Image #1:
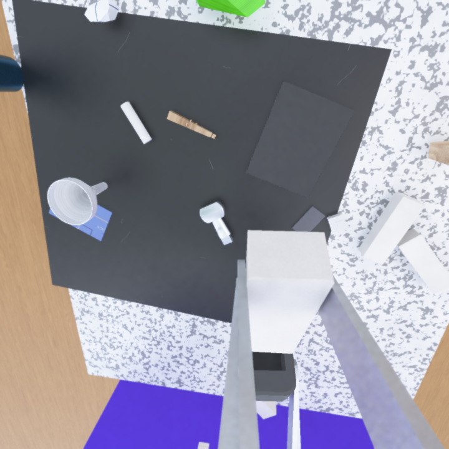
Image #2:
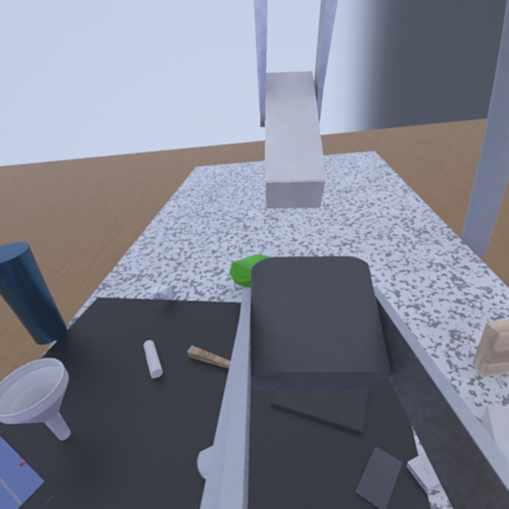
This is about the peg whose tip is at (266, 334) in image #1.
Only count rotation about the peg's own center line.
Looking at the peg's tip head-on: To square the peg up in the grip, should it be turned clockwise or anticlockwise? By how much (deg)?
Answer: Clockwise, 2.6 degrees

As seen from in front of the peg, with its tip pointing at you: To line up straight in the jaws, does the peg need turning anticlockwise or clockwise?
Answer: Clockwise

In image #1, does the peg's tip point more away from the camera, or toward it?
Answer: Away
